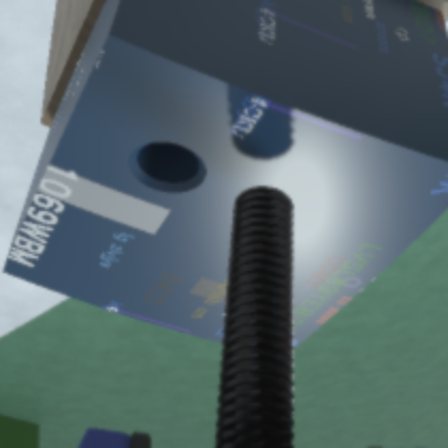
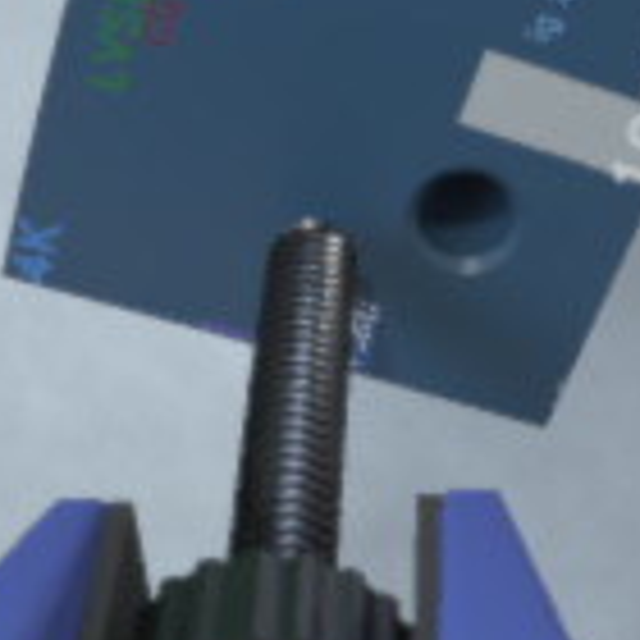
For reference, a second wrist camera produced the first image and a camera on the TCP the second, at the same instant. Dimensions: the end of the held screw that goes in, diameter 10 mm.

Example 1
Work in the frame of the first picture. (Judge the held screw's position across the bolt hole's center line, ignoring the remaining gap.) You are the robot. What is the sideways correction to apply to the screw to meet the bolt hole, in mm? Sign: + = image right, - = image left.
-16.6 mm

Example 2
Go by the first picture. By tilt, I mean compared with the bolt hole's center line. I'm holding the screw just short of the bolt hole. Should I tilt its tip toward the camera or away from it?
Toward the camera.

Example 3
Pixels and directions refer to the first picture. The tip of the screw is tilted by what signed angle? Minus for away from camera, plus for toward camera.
-6°

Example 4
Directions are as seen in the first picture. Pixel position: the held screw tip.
(263, 205)

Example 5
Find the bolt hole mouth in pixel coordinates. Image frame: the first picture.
(167, 168)

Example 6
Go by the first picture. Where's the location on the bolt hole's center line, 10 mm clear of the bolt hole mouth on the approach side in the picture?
(159, 213)

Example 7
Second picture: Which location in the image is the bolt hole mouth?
(465, 220)

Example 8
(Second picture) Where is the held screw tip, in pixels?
(312, 256)

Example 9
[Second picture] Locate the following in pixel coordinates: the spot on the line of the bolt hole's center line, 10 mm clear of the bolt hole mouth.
(465, 262)

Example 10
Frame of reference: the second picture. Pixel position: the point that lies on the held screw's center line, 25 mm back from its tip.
(297, 401)

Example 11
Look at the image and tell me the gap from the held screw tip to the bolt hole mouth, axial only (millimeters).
6.4

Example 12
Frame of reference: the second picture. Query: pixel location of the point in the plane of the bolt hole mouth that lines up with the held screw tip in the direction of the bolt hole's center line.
(316, 229)

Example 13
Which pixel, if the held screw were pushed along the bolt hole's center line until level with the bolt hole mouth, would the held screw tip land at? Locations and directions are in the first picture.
(265, 176)
